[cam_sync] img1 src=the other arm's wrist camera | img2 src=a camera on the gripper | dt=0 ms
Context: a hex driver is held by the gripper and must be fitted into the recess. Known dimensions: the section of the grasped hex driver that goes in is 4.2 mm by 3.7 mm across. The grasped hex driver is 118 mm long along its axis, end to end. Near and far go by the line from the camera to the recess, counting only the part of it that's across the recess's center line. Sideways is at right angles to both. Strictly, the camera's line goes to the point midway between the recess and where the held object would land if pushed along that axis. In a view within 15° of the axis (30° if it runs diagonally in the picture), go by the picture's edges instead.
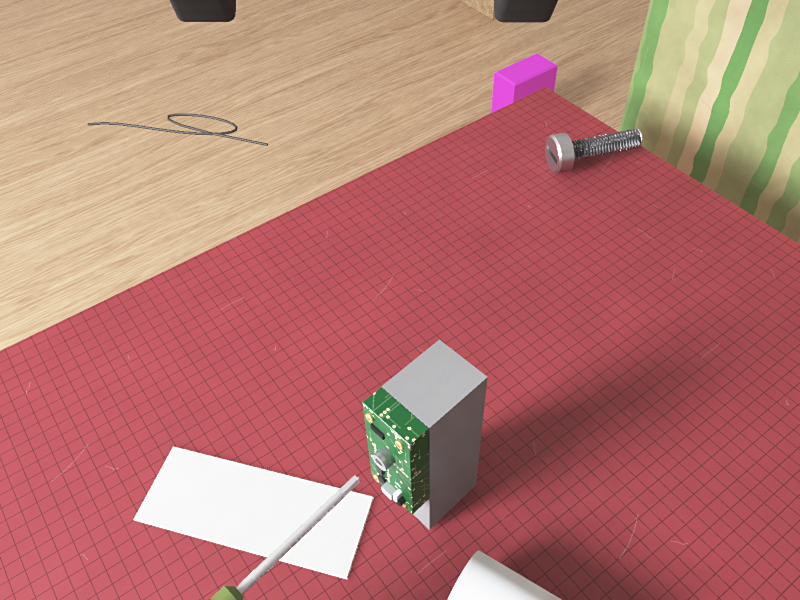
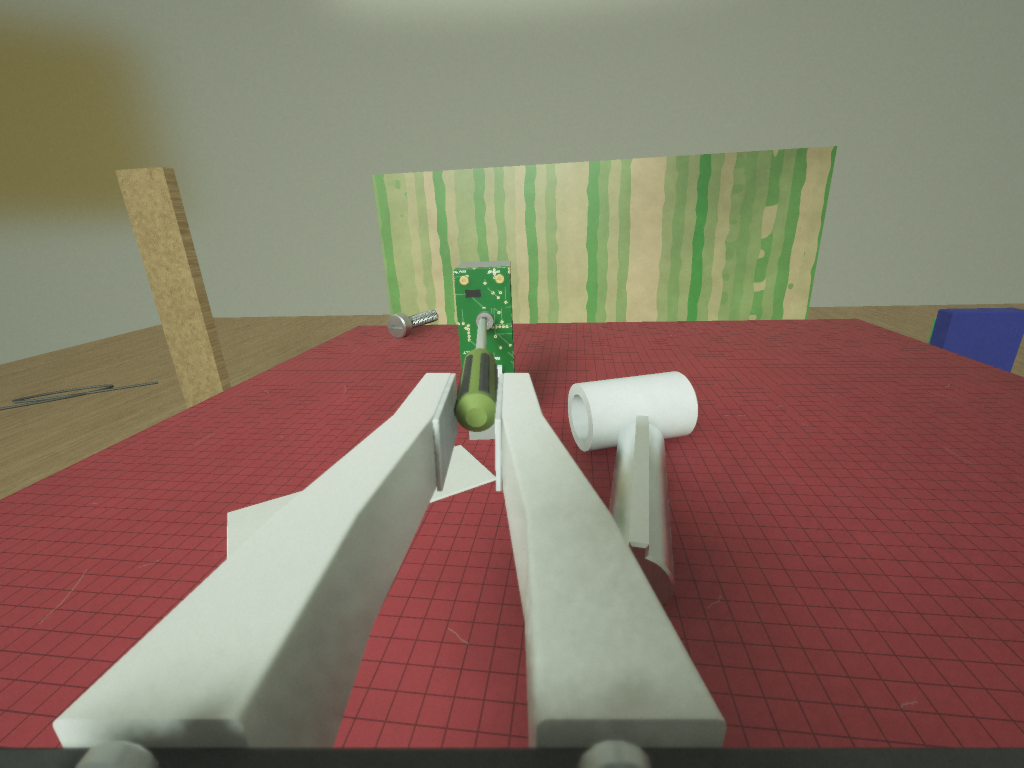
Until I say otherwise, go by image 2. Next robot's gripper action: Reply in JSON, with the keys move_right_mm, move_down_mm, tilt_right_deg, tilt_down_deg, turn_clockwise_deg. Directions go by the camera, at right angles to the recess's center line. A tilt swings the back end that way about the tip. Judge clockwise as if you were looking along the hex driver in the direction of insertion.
{"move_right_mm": 0.2, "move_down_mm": 2.4, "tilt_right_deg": -3, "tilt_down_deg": -1, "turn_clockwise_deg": -2}
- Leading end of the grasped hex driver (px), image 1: [357, 478]
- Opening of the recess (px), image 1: [378, 463]
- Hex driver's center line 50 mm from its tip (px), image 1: [271, 560]
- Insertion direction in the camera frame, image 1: [0.72, -0.54, 0.44]
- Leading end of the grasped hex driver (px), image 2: [482, 321]
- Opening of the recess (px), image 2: [484, 321]
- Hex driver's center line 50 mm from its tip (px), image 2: [480, 348]
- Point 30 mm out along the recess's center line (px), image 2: [481, 334]
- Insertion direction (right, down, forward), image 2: [0.00, -0.33, 0.94]
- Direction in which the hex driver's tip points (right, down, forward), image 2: [-0.05, -0.34, 0.94]
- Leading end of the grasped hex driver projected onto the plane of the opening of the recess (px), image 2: [484, 317]
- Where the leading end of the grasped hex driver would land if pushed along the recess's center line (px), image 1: [378, 460]
